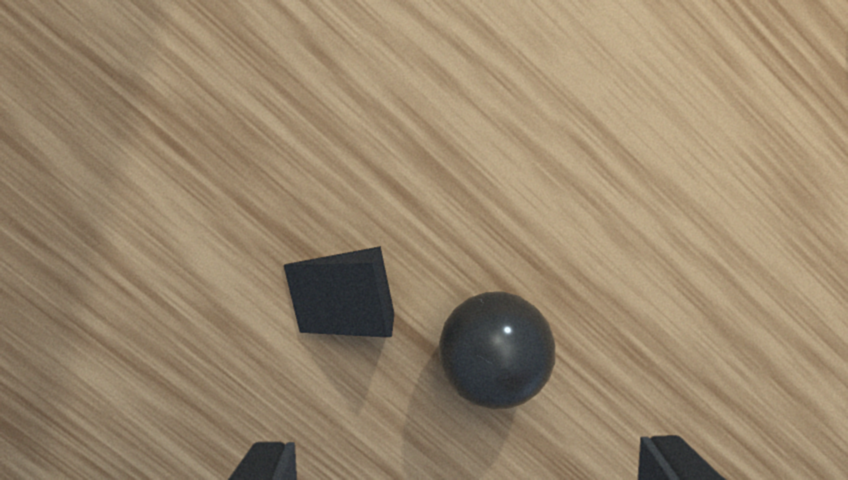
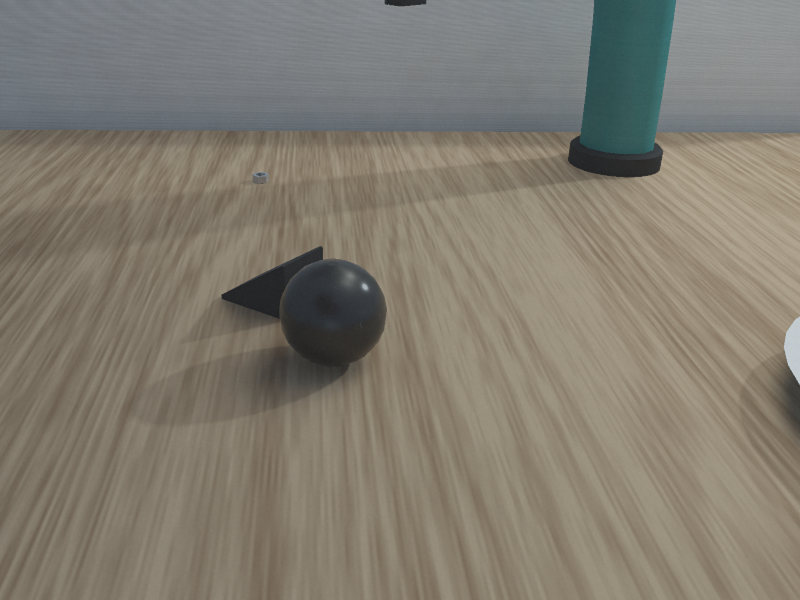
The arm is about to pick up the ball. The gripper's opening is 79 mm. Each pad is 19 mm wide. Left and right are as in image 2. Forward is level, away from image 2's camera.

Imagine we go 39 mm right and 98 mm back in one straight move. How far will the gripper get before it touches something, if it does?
All the way
